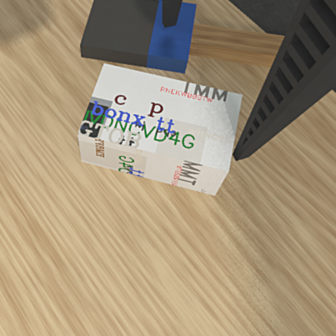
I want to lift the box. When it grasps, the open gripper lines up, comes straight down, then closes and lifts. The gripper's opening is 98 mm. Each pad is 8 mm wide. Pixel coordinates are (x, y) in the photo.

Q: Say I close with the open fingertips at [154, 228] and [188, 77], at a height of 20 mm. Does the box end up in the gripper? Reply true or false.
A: true
